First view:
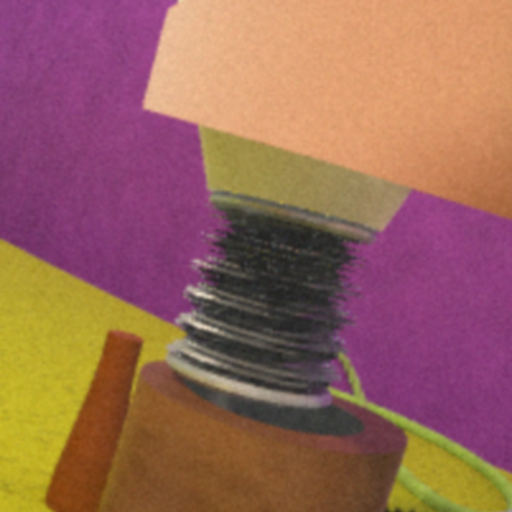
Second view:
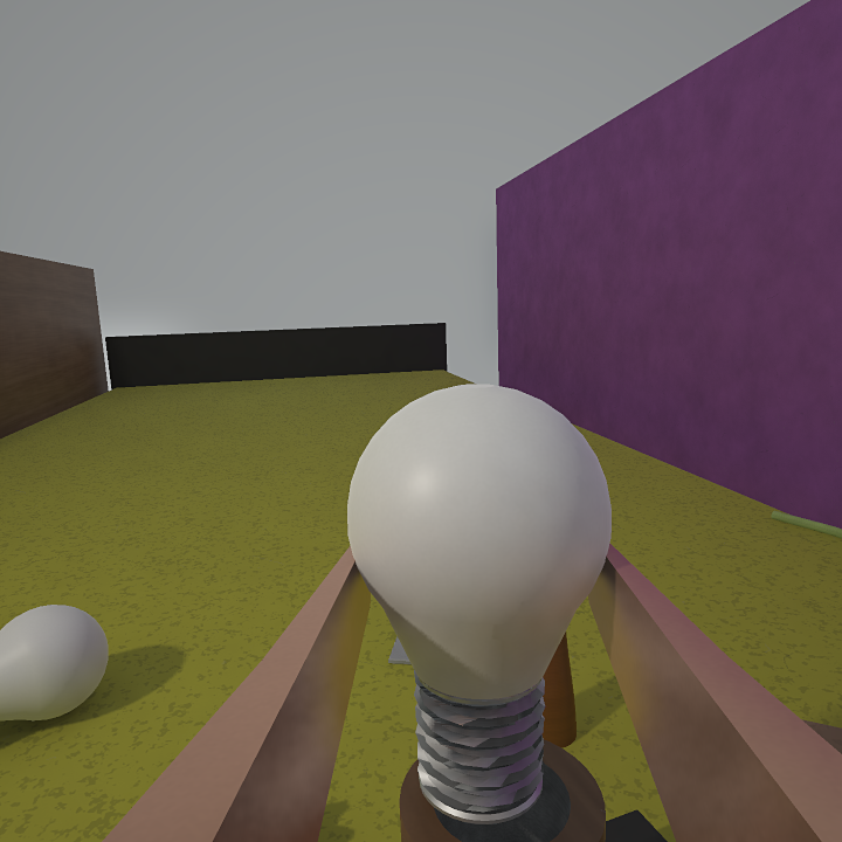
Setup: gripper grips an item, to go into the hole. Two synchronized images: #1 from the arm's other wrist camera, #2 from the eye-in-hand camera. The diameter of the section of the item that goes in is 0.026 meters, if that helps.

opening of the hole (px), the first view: (275,403)
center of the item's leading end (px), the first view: (247,384)
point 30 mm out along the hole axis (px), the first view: (331,202)
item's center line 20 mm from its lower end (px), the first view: (284,251)
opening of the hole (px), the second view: (500,796)
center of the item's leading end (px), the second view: (480,779)
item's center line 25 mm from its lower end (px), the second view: (478,665)
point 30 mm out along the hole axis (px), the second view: (498,658)
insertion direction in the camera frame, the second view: [0.04, 0.98, 0.18]
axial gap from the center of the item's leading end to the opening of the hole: 2 mm
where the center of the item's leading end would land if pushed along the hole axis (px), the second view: (480,786)
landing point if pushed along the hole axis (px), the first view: (244,394)

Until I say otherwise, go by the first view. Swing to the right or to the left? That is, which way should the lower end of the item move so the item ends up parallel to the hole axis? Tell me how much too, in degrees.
0°

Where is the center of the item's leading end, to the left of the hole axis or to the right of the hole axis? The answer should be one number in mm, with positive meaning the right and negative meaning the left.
-5

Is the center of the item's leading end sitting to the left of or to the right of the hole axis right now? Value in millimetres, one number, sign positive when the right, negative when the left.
-5
